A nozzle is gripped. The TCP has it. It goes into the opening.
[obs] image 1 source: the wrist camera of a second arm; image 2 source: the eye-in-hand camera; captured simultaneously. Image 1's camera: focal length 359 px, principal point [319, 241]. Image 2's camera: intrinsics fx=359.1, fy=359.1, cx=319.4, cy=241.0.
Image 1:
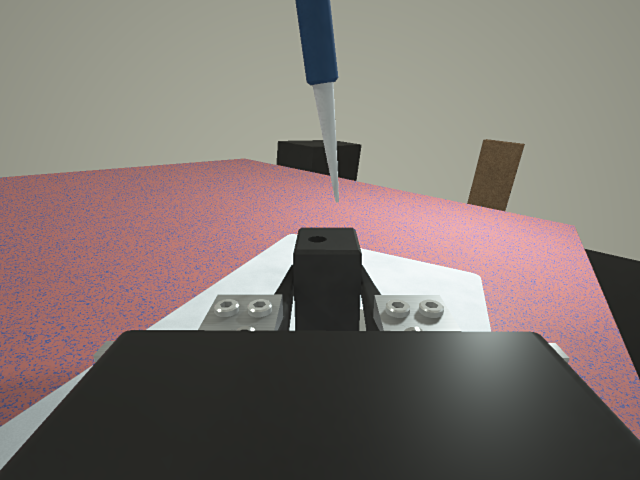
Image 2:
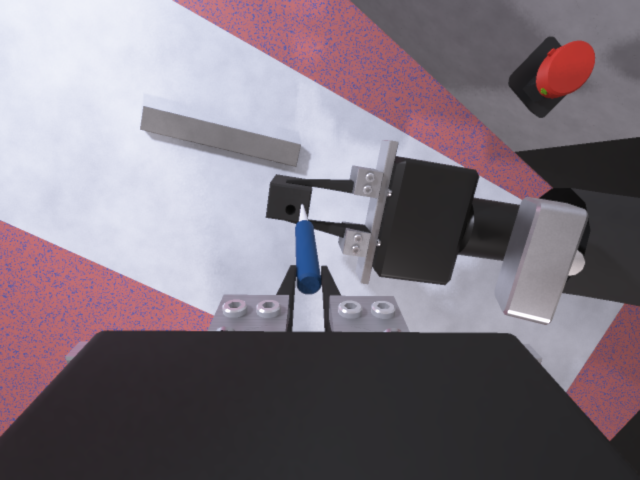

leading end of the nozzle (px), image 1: [337, 201]
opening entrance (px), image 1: [317, 239]
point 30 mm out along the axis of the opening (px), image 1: [316, 155]
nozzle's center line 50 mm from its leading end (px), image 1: [316, 31]
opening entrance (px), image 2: [290, 209]
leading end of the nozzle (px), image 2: [302, 205]
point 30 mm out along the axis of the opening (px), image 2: [288, 220]
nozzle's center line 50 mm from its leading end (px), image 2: [305, 238]
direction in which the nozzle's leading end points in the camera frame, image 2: [-0.07, -0.41, 0.91]
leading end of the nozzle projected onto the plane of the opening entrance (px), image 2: [302, 201]
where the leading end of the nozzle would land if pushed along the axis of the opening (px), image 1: [336, 245]
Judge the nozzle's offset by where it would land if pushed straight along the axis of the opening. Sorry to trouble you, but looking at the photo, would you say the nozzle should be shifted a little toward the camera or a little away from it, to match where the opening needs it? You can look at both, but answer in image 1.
away
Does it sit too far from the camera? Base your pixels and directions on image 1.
No.
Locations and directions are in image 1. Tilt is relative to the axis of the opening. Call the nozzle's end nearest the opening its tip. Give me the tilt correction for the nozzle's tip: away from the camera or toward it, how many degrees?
Toward the camera, 3°
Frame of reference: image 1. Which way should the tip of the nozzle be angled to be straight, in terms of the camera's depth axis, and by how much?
Toward the camera, 3°
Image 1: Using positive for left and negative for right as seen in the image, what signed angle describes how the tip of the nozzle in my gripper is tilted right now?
-8°
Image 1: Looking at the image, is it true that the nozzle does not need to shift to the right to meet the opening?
Yes
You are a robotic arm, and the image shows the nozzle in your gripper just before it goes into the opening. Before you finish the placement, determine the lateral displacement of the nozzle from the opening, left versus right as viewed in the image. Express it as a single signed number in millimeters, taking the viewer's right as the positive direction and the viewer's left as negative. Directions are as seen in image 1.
+6.9 mm
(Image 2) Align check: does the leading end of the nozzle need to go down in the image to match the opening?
yes
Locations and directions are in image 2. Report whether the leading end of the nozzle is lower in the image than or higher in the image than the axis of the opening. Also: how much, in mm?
higher, 5.7 mm
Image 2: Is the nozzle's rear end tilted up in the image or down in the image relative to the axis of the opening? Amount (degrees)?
down, 8°
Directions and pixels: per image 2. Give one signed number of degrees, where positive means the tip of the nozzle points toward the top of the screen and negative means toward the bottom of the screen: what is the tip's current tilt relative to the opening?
8
